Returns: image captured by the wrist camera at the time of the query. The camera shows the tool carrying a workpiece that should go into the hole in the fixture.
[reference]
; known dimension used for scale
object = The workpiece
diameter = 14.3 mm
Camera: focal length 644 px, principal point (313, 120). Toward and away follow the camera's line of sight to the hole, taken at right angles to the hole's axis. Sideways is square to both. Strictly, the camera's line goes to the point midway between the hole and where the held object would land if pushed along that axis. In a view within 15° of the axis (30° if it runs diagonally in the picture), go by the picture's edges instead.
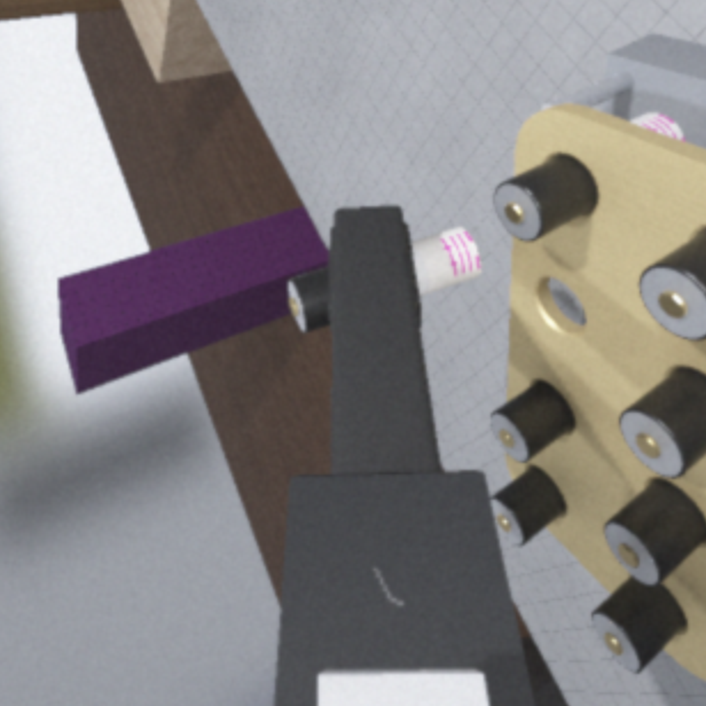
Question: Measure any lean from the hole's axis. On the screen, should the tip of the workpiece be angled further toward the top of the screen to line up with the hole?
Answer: Yes

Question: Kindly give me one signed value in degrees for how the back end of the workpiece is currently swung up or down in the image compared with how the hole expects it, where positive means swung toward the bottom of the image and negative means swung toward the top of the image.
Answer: -10°

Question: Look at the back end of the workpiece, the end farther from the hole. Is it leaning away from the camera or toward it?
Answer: Away

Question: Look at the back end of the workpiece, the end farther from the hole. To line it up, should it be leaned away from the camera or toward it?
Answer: Toward it

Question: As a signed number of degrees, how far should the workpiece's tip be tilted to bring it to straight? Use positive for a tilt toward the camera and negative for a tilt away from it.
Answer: -8°

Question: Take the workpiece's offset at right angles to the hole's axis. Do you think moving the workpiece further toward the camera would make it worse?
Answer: No

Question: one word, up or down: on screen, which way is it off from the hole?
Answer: up
